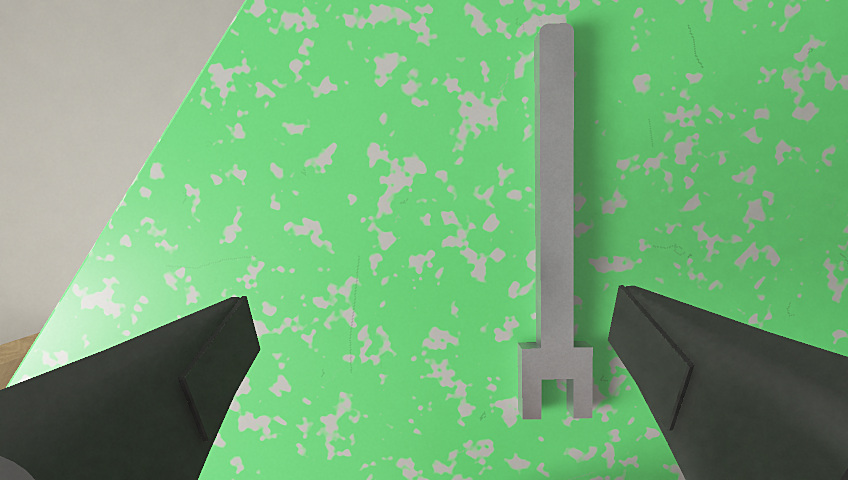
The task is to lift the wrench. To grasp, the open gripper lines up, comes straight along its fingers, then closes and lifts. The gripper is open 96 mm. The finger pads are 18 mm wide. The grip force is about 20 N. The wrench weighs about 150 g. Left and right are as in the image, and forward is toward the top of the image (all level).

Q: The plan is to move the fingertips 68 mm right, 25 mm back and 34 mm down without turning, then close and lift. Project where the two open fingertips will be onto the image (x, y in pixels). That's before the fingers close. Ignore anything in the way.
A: (486, 365) and (756, 358)

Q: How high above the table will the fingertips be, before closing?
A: 28 mm

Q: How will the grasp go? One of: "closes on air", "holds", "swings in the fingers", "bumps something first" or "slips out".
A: closes on air
